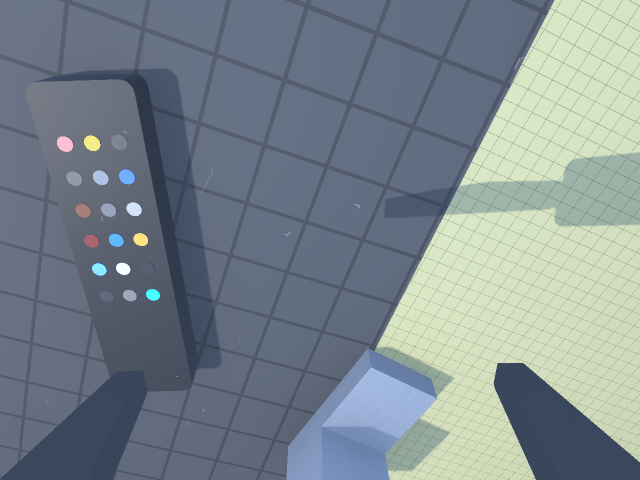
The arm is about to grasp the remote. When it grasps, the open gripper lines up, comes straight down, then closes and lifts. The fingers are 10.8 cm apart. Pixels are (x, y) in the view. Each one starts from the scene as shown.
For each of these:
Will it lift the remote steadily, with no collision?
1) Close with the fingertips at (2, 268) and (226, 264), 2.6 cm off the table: No
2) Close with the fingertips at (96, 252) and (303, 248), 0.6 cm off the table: No
